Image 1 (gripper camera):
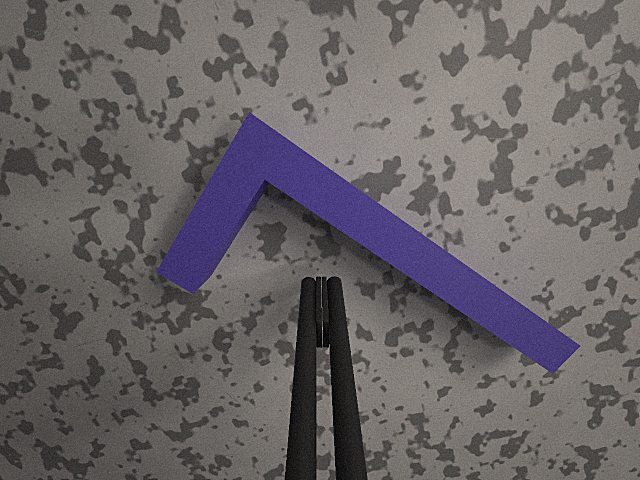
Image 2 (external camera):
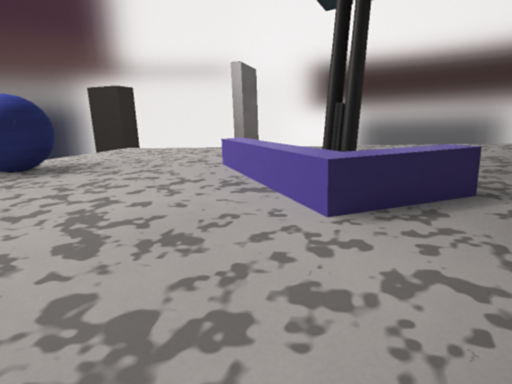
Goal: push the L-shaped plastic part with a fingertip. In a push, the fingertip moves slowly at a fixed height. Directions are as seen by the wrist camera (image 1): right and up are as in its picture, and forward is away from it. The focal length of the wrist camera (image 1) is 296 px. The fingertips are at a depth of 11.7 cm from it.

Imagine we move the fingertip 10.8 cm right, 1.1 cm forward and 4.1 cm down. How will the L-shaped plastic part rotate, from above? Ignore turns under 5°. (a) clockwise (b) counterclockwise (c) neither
c

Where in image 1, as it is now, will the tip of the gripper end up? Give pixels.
[573, 380]

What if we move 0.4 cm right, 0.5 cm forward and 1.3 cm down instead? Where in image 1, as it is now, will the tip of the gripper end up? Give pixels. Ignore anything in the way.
[330, 318]

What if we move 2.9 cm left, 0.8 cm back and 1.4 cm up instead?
[241, 252]

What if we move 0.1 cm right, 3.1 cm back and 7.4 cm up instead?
[327, 48]

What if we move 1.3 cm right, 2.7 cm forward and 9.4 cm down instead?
[347, 472]
